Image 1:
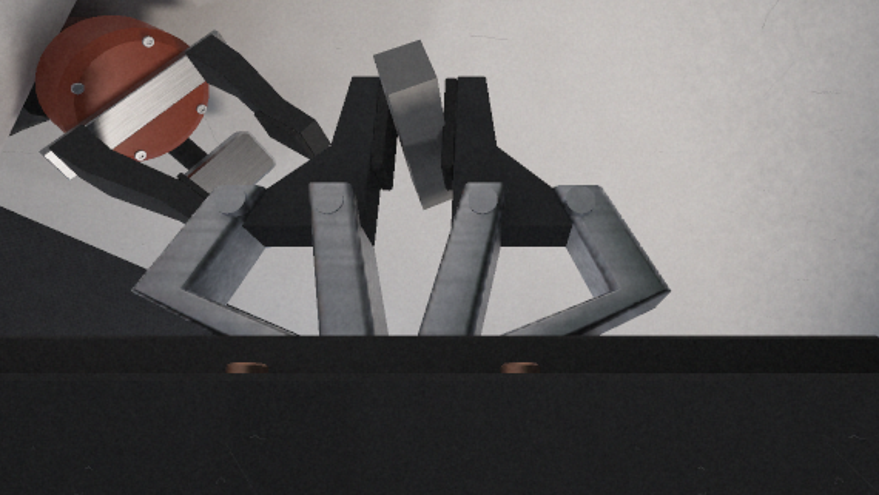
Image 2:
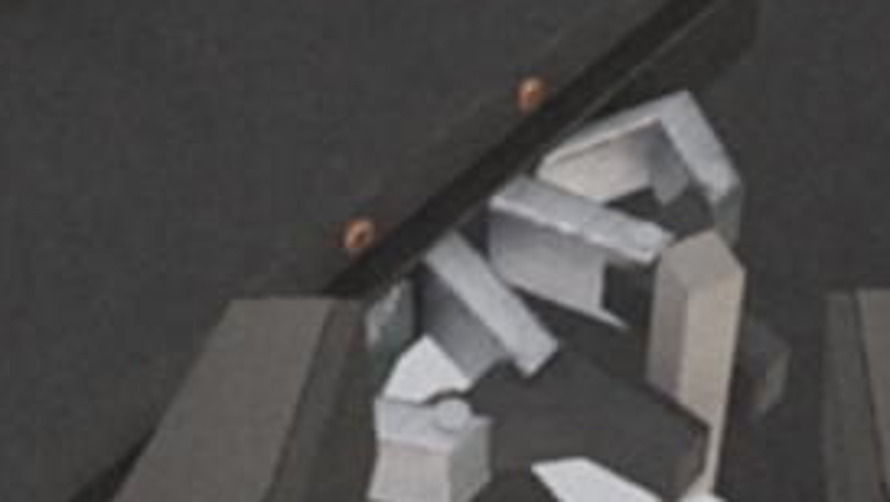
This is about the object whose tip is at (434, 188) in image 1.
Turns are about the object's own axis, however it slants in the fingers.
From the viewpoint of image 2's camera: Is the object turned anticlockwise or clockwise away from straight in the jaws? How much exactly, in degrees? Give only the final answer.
clockwise, 23°
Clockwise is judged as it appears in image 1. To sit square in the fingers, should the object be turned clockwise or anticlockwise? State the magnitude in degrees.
clockwise, 23°
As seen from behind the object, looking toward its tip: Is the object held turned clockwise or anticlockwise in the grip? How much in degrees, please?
anticlockwise, 23°
